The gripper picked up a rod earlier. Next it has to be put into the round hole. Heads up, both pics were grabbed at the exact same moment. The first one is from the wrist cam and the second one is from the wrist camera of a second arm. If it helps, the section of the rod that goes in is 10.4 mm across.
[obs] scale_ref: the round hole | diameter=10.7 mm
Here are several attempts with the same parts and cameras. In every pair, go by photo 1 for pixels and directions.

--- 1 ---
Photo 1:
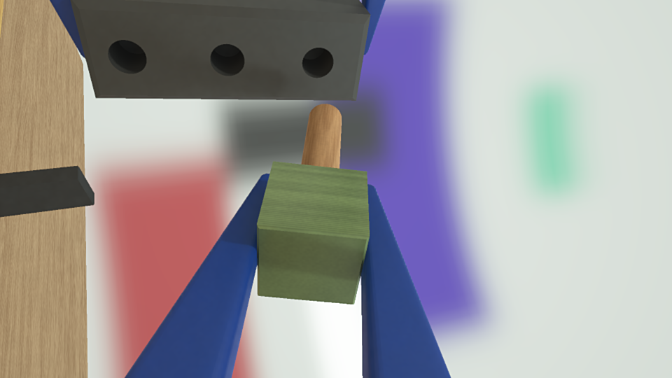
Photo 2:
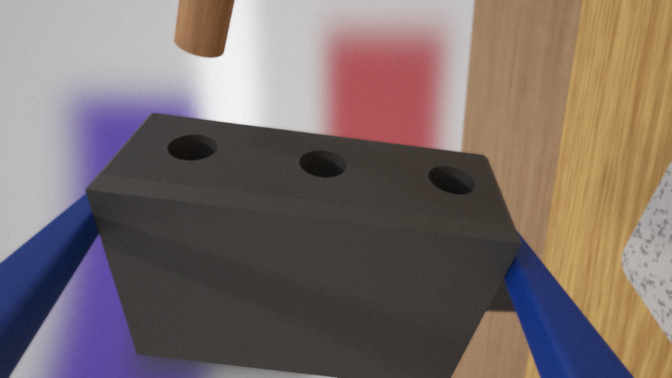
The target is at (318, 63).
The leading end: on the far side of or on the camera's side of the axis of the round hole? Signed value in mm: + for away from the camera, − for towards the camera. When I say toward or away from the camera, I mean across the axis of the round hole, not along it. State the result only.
+8.7

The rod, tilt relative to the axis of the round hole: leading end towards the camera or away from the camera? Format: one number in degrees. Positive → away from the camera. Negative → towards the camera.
+6

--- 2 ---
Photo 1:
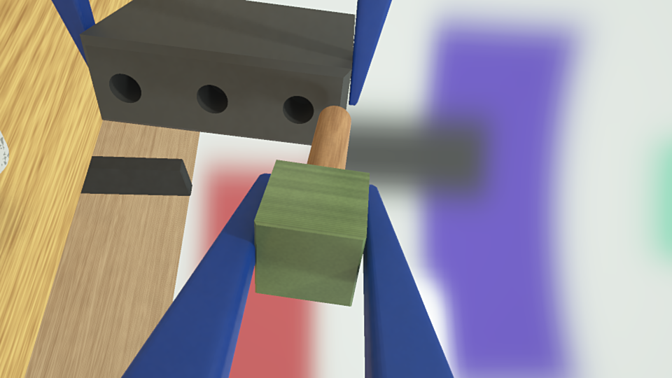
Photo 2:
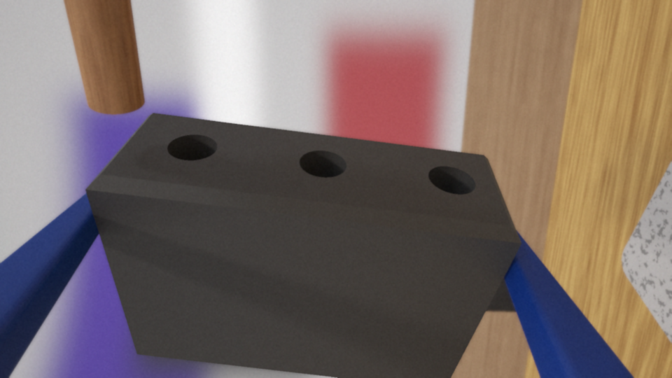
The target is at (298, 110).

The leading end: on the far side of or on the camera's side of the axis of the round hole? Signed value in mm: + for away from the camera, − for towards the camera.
-5.1

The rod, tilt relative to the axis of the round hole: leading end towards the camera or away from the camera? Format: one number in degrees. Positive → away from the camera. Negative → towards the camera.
0

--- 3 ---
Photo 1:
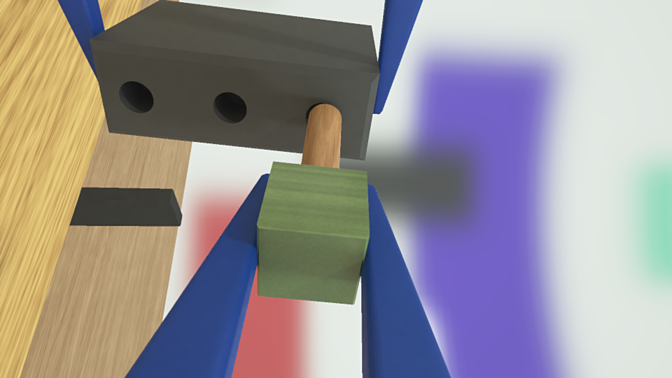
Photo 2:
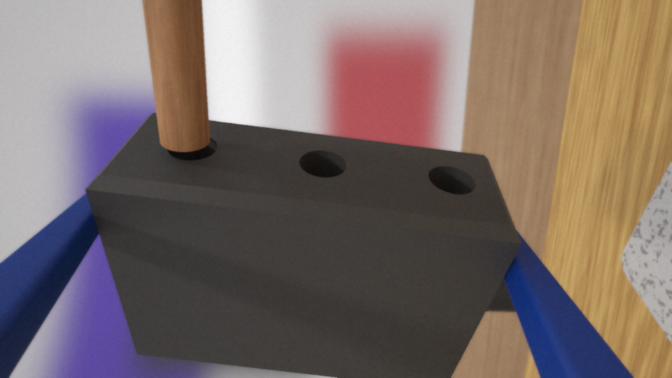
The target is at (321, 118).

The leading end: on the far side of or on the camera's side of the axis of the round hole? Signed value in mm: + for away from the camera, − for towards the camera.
-1.1

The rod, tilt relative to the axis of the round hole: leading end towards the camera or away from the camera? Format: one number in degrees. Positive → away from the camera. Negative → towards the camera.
-4

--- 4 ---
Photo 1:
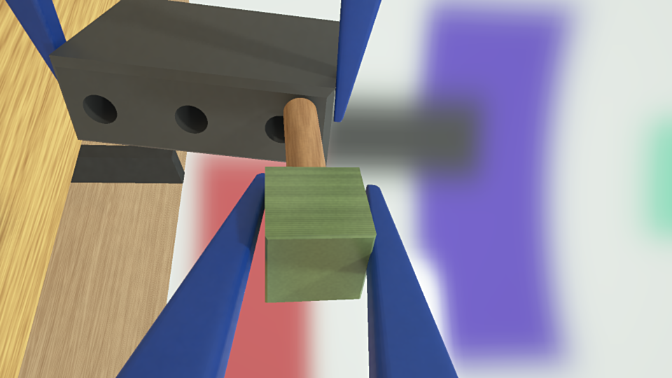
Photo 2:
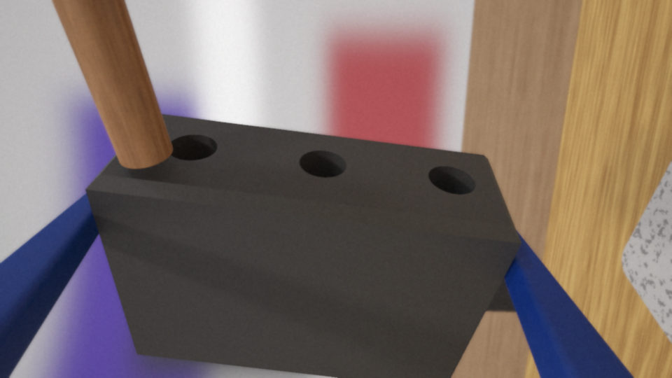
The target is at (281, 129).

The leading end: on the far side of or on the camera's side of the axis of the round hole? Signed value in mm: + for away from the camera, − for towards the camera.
-9.8

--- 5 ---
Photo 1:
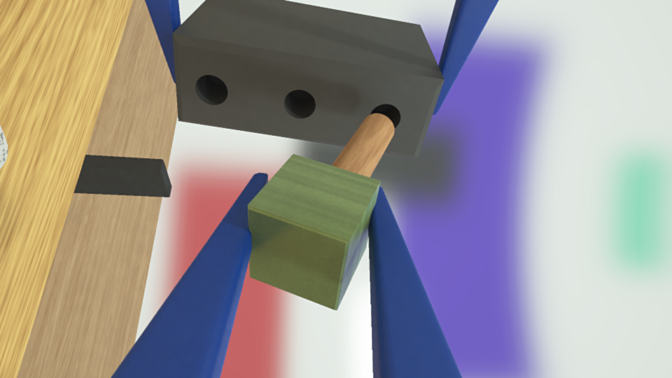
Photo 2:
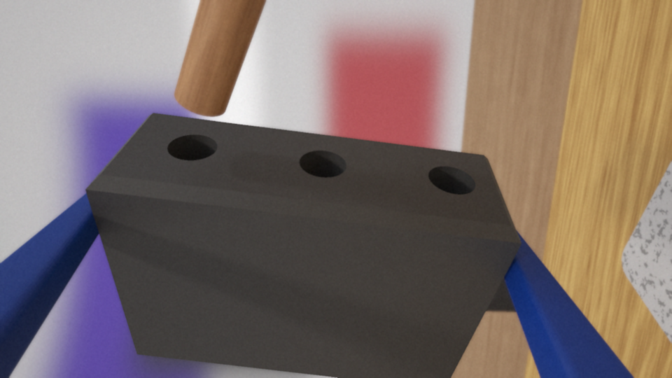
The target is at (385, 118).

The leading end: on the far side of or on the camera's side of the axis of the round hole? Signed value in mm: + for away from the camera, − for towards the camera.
-3.7

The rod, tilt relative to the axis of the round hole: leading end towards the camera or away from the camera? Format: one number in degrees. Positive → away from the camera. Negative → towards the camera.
+5

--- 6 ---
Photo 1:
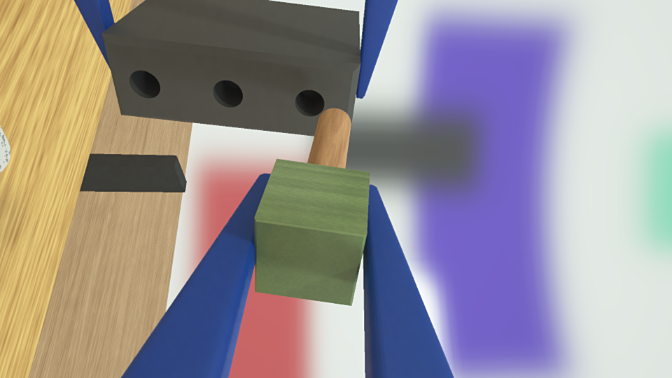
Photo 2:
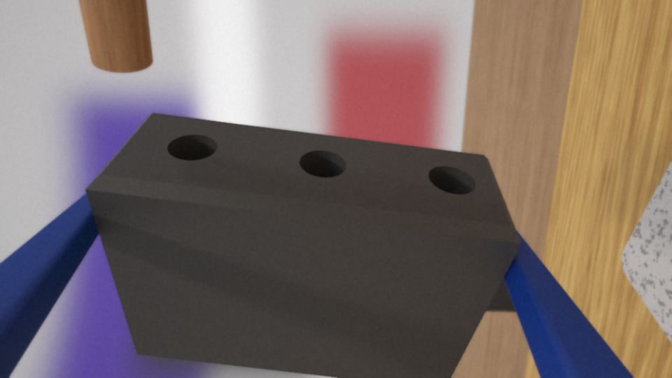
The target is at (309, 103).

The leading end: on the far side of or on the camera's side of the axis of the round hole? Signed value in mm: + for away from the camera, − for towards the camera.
-5.3

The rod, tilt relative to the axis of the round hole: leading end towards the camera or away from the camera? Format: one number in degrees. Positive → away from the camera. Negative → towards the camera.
+2
